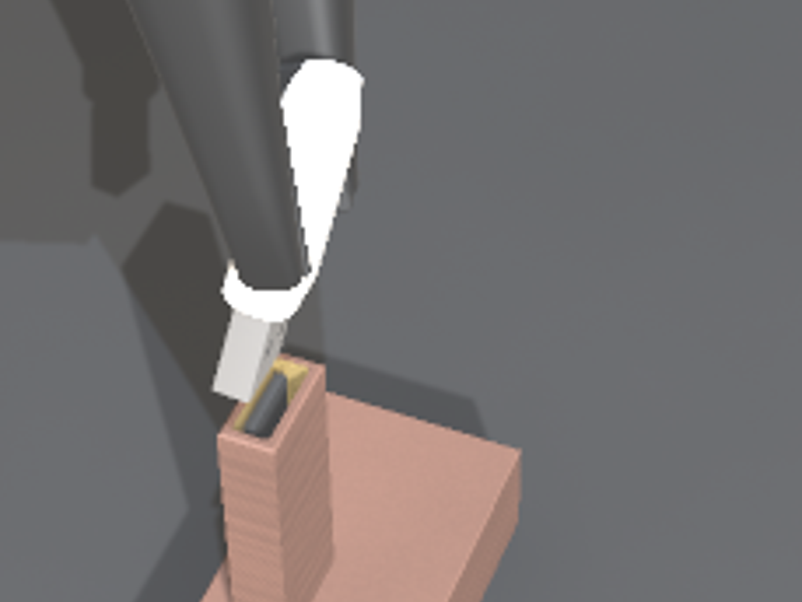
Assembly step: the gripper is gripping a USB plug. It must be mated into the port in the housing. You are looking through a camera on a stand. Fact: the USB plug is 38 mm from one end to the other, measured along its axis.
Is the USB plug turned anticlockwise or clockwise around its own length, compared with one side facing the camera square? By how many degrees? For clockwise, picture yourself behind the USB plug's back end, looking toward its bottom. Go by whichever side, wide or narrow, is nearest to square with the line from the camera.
clockwise, 9.2°

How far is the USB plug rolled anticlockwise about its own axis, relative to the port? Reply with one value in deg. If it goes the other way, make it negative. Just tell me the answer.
5.7

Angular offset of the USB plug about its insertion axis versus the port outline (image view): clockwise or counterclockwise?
counterclockwise
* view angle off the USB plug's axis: 57.2°
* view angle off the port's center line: 41.2°

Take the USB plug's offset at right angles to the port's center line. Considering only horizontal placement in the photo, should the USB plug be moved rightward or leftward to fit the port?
It should be moved rightward.

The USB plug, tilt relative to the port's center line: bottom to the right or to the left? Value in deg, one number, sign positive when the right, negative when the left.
-16.6

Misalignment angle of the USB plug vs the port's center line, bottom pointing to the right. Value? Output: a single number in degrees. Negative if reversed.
-16.6
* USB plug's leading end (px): (245, 372)
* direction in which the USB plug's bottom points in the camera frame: [-0.25, 0.84, 0.49]
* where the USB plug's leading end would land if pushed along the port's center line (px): (251, 449)
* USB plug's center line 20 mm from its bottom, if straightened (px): (235, 250)

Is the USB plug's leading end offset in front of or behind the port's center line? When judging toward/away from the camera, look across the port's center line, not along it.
in front

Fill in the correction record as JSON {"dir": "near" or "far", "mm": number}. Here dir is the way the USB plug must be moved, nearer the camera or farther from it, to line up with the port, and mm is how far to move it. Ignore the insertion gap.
{"dir": "far", "mm": 7.6}
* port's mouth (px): (271, 398)

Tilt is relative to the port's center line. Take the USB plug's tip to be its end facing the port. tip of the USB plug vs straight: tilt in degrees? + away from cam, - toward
-13.9°
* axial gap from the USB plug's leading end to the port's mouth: 13.5 mm
